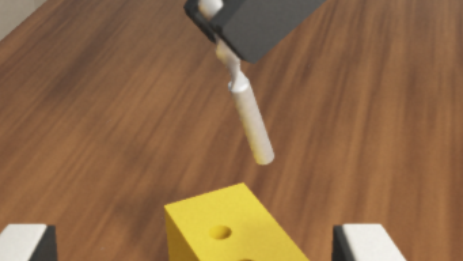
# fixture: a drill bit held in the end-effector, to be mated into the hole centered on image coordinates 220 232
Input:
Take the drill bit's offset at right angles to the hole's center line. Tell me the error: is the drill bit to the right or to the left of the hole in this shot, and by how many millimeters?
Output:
To the right, 12.2 millimeters
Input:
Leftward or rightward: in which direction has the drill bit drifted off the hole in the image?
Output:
Rightward
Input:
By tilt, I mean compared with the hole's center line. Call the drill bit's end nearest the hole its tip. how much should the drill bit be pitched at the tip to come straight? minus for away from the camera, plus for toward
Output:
+15°
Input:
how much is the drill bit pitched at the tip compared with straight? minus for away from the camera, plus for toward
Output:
-15°
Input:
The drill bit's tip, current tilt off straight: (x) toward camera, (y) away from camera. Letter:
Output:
y
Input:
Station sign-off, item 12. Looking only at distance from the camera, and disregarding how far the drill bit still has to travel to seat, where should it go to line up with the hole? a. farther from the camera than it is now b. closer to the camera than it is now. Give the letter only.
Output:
b
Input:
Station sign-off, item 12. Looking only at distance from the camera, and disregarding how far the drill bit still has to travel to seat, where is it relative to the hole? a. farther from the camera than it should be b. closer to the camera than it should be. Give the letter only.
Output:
a
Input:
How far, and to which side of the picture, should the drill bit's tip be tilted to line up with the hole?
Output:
14° to the left
